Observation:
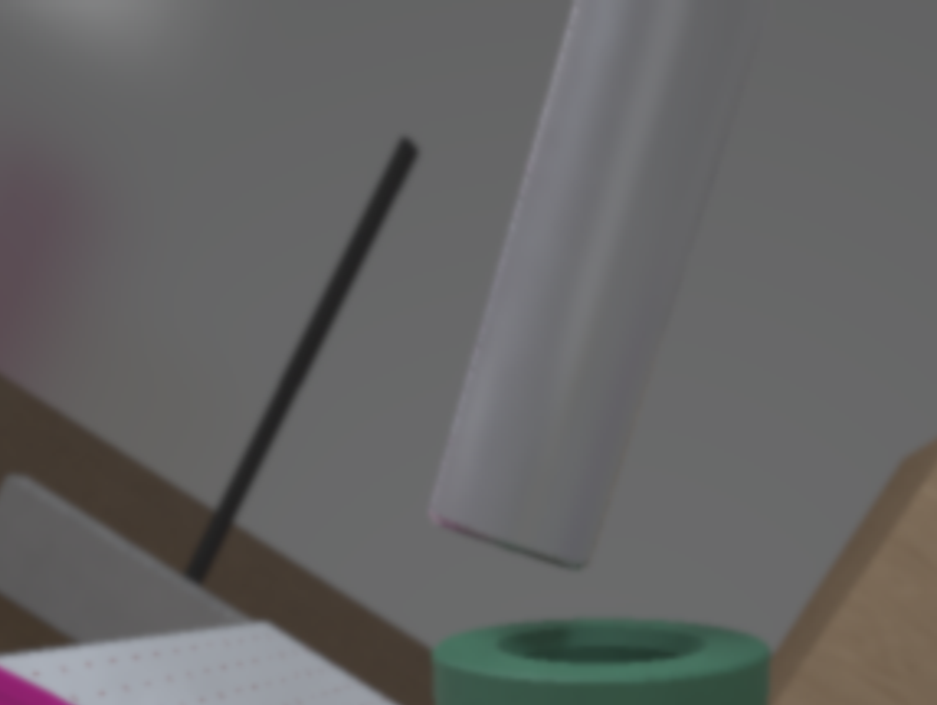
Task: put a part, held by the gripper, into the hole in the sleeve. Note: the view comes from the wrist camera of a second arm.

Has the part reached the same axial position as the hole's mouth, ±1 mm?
no
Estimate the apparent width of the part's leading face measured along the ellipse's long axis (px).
152
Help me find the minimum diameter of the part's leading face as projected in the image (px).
6
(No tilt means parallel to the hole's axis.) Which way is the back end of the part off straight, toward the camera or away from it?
Away from the camera, by 3°.
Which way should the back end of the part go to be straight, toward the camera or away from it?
Toward the camera, by 3°.
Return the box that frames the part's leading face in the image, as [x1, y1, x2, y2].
[434, 522, 578, 570]
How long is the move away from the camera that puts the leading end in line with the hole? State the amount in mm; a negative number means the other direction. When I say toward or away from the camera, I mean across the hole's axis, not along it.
-4
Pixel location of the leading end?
[507, 546]
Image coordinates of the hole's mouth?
[601, 643]
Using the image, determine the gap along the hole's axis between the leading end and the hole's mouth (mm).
10
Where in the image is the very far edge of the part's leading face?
[509, 543]
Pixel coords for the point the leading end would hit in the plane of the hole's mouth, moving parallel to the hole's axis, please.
[510, 638]
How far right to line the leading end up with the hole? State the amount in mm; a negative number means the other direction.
+10
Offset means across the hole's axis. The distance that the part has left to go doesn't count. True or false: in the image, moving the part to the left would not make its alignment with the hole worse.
False
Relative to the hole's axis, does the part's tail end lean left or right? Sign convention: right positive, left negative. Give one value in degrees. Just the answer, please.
+19
